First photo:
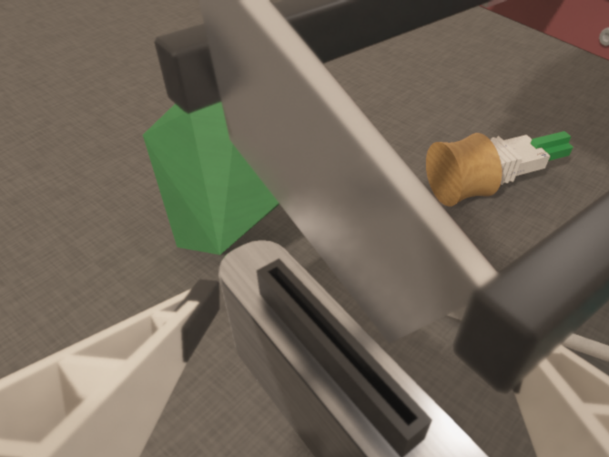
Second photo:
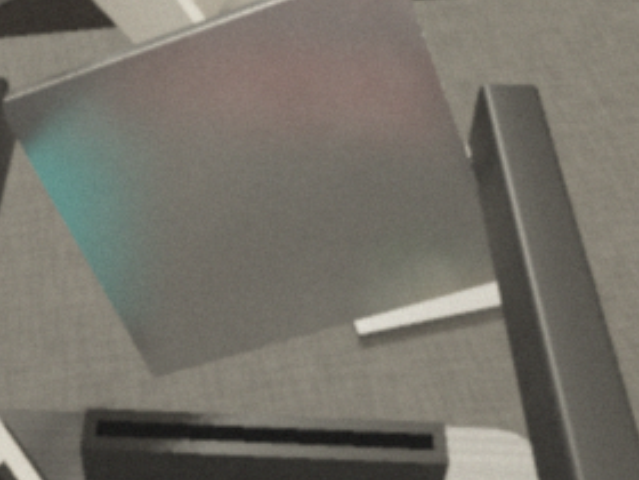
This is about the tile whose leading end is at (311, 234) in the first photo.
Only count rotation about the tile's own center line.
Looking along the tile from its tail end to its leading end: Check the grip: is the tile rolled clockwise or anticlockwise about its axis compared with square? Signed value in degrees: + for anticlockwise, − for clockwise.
-3
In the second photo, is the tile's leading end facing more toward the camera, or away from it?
Away
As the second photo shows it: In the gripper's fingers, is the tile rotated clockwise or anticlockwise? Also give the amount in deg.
Clockwise, 3°
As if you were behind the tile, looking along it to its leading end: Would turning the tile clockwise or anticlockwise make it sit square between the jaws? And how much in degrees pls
Anticlockwise, 3°
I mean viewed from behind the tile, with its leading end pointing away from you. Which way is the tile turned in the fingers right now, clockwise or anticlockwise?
Clockwise
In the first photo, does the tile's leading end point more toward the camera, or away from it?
Away
